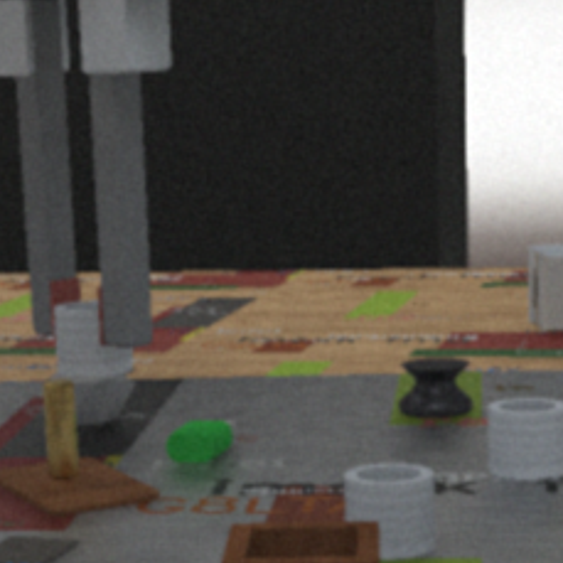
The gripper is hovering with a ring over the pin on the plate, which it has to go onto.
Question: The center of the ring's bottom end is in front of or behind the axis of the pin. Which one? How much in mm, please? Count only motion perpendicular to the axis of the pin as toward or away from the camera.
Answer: Hard to tell from this view: somewhere between 12.0 mm in front and 6.0 mm behind. I'd look again from closer, or from another side.

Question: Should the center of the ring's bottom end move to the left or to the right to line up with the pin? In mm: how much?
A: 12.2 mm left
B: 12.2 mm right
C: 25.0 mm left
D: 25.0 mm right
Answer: A
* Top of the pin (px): (58, 381)
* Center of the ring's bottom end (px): (95, 370)
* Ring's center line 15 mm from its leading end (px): (93, 323)
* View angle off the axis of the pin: 79°
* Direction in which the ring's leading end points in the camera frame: [0.06, 0.97, 0.24]
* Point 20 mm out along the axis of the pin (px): (54, 318)
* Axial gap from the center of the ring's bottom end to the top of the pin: 2.7 mm
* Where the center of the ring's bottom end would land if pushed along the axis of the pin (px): (96, 378)
